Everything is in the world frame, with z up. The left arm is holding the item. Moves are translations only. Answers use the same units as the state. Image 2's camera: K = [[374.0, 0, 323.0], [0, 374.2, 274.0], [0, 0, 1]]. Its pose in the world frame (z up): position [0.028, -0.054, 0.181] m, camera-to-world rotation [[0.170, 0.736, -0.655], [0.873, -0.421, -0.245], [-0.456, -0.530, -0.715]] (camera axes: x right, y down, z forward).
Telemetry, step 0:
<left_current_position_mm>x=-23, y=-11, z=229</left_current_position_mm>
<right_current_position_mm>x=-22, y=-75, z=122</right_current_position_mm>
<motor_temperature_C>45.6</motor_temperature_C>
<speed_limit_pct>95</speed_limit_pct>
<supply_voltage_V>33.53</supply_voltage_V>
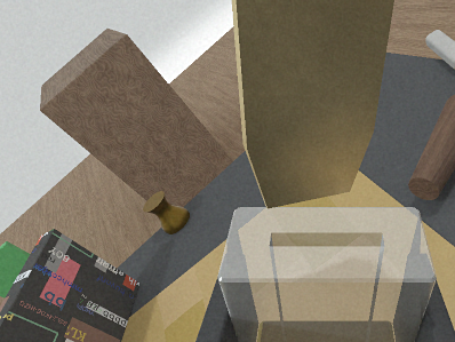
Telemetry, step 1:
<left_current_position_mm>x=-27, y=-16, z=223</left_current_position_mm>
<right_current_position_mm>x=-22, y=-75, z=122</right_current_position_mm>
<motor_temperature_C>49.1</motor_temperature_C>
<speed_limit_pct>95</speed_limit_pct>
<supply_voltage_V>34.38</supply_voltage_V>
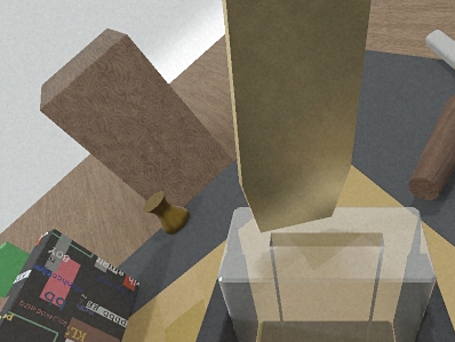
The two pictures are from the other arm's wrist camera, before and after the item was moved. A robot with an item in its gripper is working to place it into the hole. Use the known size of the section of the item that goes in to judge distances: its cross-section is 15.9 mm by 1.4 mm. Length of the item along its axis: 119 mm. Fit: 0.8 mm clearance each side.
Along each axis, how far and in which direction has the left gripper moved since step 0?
x=-4, y=-5, z=-6

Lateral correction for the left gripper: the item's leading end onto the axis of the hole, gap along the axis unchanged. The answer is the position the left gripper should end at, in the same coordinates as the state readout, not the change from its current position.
x=-26, y=-12, z=221

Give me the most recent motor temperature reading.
49.1 C
